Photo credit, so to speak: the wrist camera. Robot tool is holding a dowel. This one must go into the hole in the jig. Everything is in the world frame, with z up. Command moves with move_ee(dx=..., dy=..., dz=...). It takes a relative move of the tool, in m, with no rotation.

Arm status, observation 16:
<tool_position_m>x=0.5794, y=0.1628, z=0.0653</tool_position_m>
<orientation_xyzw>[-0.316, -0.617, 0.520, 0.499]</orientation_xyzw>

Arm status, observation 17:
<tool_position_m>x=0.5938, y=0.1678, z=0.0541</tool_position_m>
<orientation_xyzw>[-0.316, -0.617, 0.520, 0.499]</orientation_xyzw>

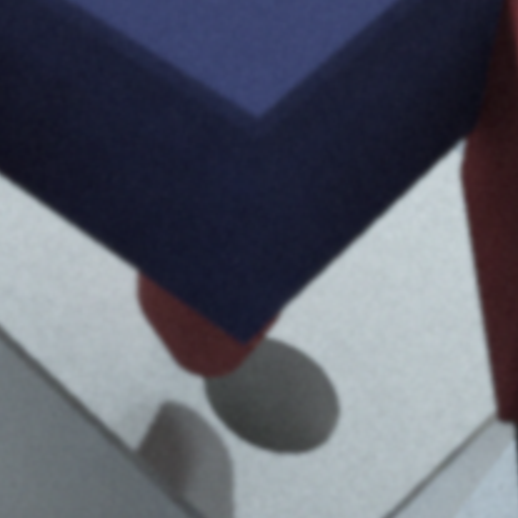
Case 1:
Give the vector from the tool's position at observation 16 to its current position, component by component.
x=0.0144, y=0.0050, z=-0.0112
